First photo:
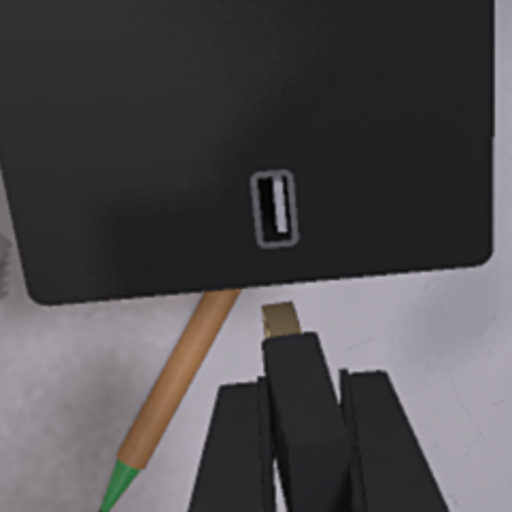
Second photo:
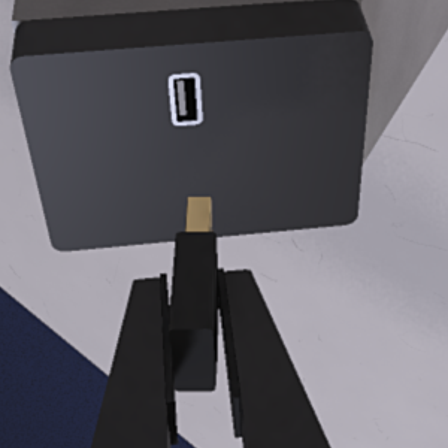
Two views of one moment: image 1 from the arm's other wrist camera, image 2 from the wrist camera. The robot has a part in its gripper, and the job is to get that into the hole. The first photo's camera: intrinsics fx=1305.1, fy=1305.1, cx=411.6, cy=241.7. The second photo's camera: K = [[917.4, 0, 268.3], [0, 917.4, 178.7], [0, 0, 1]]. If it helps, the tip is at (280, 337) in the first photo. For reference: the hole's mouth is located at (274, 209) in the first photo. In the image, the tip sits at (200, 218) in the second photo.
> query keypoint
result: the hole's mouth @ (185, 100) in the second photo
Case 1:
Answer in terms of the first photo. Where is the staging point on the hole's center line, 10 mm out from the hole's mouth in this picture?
(277, 240)

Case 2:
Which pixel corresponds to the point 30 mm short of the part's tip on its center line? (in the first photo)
(316, 474)

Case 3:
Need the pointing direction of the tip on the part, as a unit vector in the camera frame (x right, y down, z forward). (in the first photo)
[-0.23, -0.50, 0.84]

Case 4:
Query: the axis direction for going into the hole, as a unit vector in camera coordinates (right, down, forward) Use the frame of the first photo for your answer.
[-0.13, -0.51, 0.85]

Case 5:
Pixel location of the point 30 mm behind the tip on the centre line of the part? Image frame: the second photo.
(194, 340)

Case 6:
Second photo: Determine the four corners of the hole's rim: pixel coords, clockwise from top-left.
(172, 78), (195, 76), (198, 120), (176, 122)

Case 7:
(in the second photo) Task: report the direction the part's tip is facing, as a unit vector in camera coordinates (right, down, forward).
[-0.02, -0.67, 0.74]

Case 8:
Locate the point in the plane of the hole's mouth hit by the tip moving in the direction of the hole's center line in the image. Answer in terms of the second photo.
(188, 101)

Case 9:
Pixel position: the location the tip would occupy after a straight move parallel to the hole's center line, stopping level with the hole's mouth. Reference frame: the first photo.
(271, 206)

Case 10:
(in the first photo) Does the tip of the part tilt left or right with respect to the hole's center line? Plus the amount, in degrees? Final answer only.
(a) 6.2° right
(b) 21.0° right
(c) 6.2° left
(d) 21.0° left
c

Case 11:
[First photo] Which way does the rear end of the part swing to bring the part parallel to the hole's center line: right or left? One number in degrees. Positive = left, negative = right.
6.2

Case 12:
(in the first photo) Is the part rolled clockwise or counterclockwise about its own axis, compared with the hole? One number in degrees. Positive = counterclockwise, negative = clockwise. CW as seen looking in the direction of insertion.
-0.6

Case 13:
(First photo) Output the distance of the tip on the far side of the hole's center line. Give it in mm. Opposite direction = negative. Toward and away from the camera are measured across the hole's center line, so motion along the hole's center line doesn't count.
-0.6

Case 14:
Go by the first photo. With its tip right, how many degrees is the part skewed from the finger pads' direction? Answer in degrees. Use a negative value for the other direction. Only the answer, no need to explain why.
-6.2
